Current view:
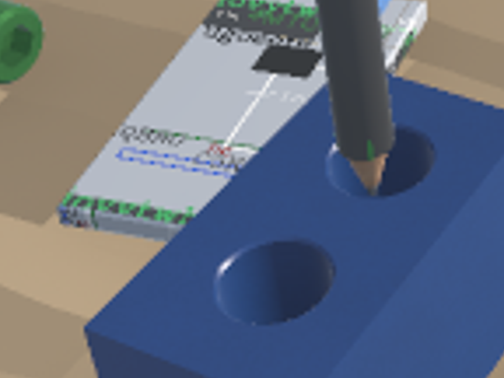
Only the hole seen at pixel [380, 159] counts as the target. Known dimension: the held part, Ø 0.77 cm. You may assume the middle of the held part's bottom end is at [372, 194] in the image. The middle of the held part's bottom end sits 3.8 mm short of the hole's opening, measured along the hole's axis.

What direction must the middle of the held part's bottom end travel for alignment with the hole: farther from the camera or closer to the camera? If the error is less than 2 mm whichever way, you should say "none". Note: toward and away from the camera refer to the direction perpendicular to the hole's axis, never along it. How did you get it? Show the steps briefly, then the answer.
Bottom at [372, 194], hole at [380, 159]
Gap along the axis ≈ 3.8 mm
Pushed straight in, it lands at [375, 214]
Its miss has a component of 52.7 px closer to the camera
Scale that way ≈ 4.78 px/mm
Offset = 52.7 / 4.78 = 11.0 mm
Answer: farther

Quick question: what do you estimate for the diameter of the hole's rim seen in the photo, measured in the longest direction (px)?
105 px

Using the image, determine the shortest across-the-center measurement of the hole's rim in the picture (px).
68 px

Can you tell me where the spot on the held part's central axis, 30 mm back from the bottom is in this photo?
[349, 21]

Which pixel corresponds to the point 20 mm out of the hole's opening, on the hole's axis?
[367, 51]

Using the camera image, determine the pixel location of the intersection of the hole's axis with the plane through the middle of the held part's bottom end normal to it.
[378, 140]
